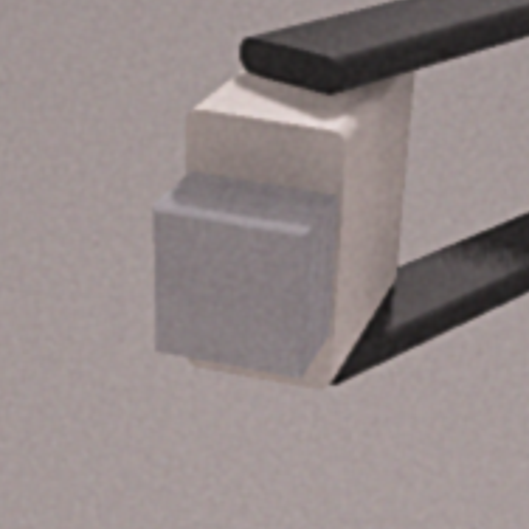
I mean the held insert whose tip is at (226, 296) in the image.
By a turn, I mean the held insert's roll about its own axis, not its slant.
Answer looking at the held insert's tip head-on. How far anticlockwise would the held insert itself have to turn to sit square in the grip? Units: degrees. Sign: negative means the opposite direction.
4
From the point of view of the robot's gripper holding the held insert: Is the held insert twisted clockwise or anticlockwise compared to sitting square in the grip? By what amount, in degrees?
anticlockwise, 4 degrees
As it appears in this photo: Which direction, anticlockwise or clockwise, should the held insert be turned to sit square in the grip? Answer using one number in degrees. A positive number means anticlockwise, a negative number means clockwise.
4
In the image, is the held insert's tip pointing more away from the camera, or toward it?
toward
